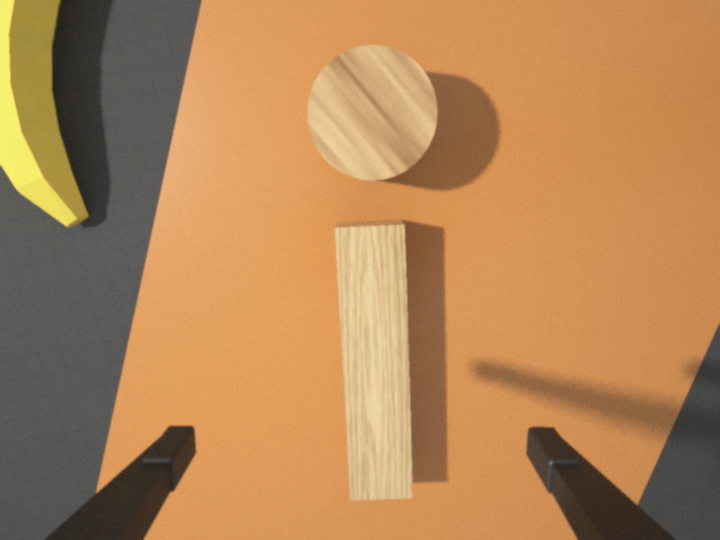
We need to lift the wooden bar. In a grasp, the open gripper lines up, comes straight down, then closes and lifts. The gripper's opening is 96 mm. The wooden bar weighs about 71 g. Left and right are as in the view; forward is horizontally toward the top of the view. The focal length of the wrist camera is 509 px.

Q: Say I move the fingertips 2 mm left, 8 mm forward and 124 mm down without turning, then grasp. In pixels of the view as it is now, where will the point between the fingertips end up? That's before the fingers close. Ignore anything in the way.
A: (356, 302)

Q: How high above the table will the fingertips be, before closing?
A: 3 mm

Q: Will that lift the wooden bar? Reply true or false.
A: true

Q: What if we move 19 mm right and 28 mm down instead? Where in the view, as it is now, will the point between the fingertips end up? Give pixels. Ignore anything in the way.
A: (415, 398)

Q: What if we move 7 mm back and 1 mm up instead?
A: (361, 464)
